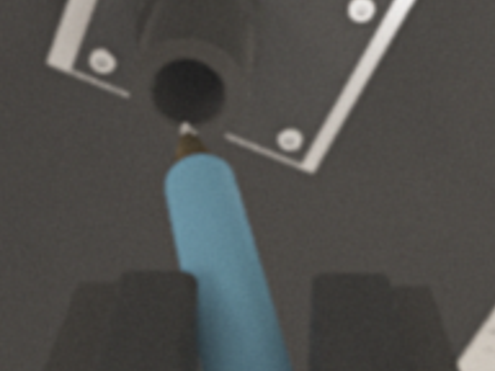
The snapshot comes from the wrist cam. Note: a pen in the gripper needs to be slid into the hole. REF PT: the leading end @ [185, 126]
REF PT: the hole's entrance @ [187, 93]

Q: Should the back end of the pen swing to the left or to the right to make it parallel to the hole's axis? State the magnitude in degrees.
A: 13° left

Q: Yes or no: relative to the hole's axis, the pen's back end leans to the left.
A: No
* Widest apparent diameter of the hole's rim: 75 px
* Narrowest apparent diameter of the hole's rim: 65 px
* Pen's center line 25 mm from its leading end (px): [206, 209]

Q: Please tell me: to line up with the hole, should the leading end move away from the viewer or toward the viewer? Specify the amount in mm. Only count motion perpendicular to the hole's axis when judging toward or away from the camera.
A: 1.4 mm toward

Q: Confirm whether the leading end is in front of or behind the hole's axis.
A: Behind

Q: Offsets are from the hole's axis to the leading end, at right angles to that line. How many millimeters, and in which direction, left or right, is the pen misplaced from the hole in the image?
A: 0.8 mm, right
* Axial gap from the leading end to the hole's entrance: 8.7 mm
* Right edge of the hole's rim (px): [224, 102]
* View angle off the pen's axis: 30°
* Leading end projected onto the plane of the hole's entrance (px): [190, 101]
